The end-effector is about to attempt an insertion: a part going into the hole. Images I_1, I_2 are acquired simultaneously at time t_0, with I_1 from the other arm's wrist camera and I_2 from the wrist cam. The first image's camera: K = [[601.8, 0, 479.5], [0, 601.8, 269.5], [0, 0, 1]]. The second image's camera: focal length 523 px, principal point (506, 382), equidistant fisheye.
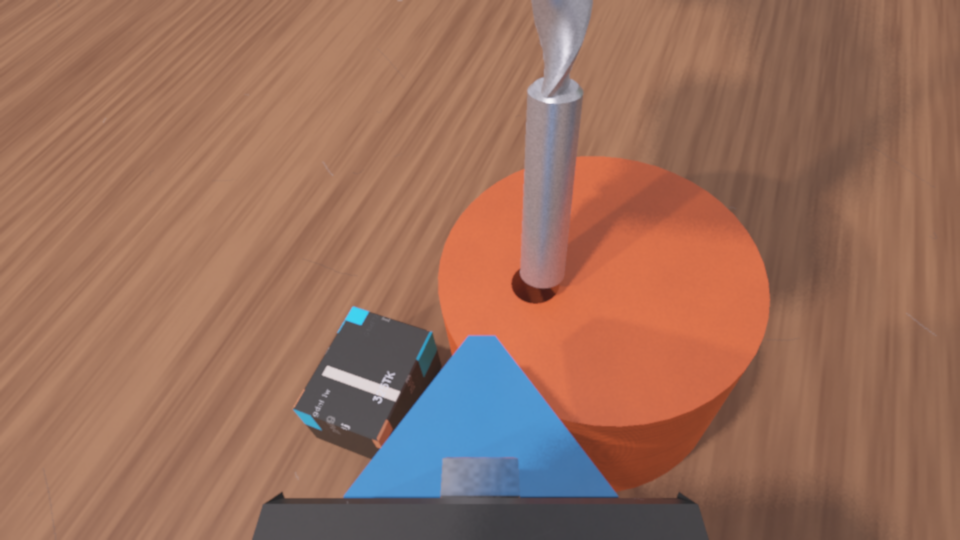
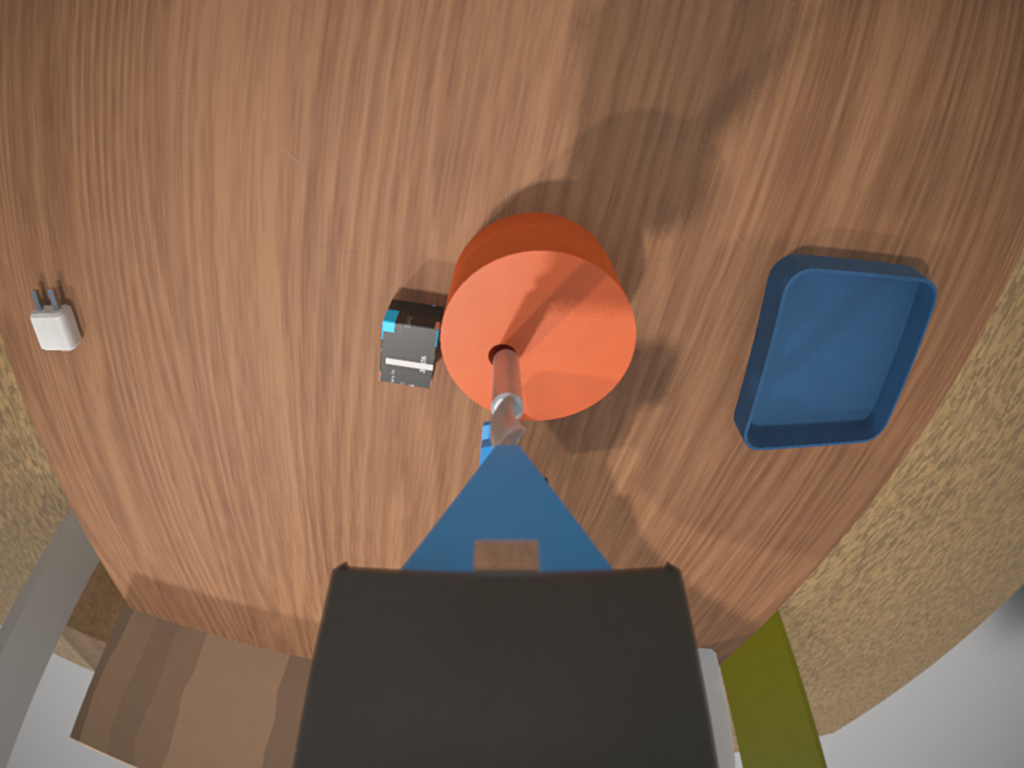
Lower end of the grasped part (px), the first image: (541, 276)
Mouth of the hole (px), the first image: (535, 283)
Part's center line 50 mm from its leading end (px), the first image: (553, 111)
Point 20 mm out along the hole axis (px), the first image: (535, 240)
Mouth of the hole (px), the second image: (502, 356)
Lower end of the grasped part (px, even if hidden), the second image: (506, 361)
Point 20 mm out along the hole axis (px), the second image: (502, 379)
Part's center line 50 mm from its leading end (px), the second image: (507, 403)
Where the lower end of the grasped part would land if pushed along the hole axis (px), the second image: (506, 356)
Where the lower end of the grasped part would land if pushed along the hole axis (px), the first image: (541, 284)
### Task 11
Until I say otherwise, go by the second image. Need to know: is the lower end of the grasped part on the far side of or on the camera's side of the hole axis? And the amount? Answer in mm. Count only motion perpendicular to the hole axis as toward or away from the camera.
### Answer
0 mm
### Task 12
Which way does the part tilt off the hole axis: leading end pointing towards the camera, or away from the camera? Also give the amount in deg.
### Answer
Away, 14°
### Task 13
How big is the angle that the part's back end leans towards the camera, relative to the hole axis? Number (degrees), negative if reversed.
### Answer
14
